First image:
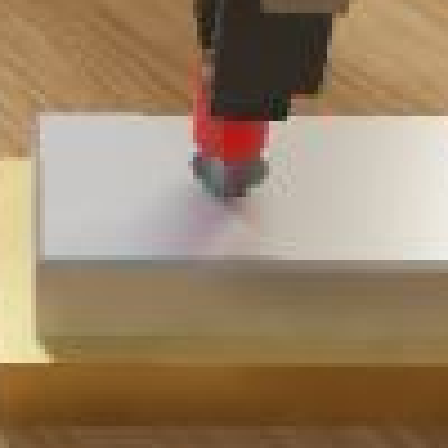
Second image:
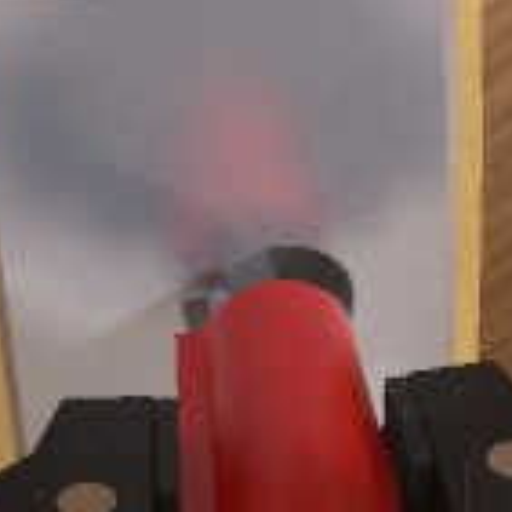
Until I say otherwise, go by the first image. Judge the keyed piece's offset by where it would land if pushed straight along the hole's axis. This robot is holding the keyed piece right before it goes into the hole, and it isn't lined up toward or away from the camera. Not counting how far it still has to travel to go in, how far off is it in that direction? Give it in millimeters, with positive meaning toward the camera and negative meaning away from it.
+2 mm
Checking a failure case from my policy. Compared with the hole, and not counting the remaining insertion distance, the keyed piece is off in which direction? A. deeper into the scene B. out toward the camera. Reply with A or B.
B
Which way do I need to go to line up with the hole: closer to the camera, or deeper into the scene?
Deeper into the scene.
